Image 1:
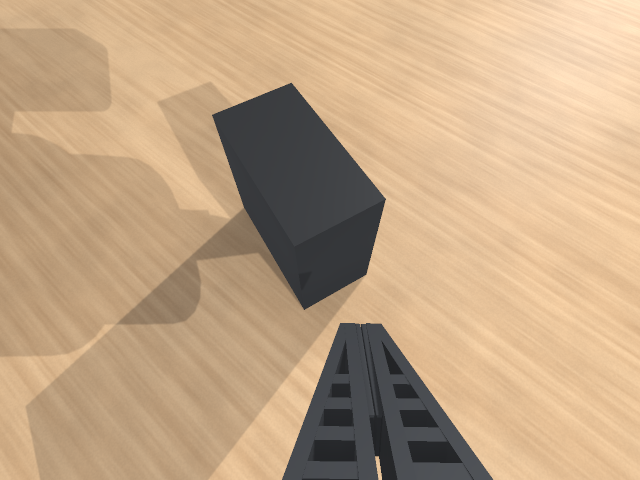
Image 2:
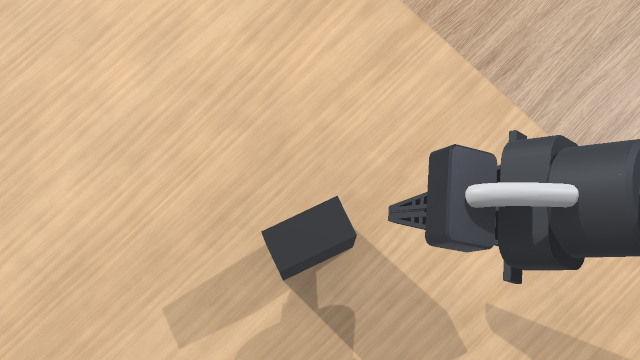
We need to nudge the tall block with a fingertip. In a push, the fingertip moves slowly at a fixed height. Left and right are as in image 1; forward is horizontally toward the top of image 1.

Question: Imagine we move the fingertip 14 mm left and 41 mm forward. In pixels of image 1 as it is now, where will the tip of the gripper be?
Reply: [312, 215]

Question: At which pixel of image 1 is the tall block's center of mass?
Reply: [298, 204]

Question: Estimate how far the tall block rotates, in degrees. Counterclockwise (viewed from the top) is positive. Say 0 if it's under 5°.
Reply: 0
